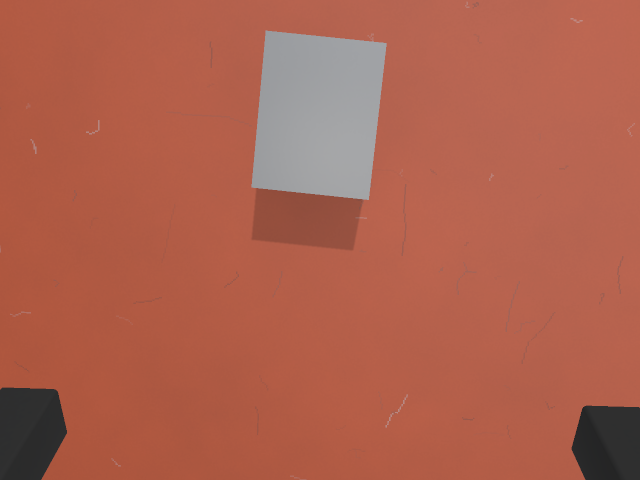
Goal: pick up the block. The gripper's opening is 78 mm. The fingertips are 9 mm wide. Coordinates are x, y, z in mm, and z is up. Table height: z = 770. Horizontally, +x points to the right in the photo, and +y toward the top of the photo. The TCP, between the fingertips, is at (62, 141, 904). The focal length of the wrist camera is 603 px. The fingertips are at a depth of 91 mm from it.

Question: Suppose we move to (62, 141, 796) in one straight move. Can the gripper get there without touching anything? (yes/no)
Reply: yes
